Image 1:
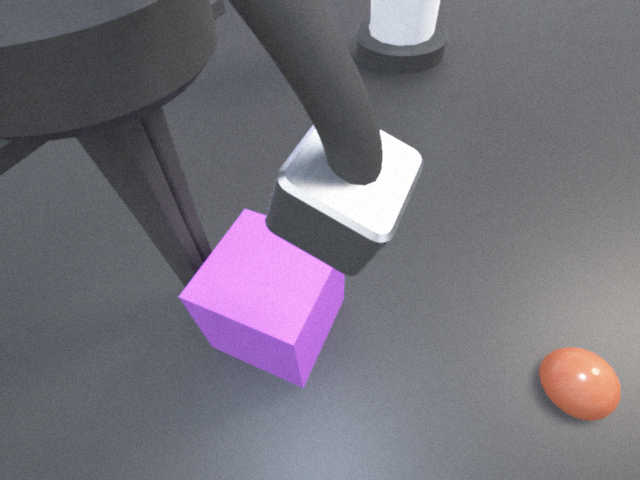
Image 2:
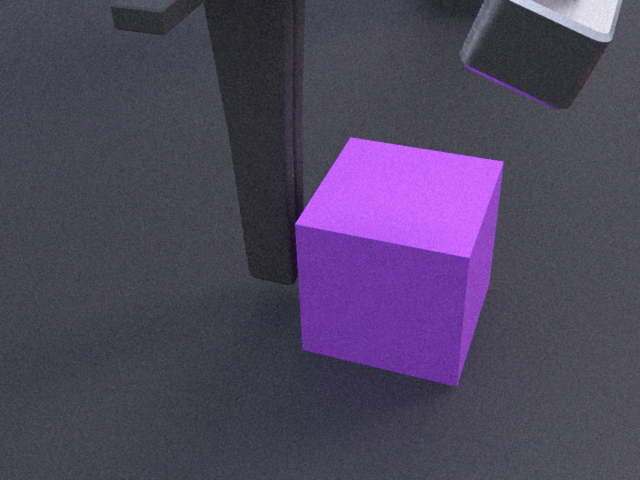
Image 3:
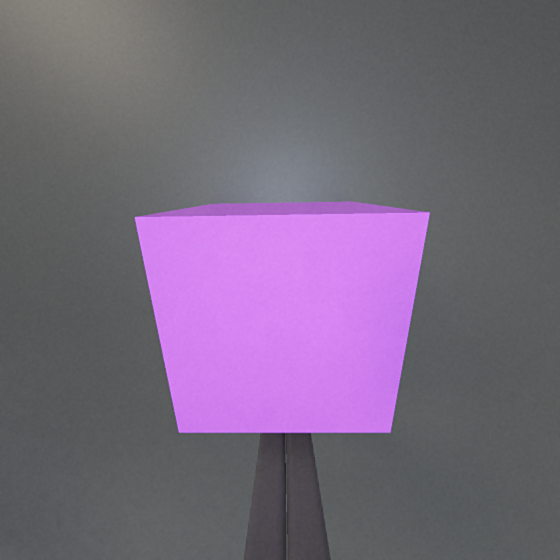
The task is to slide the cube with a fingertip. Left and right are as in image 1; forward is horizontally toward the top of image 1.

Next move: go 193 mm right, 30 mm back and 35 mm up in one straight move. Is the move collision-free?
No
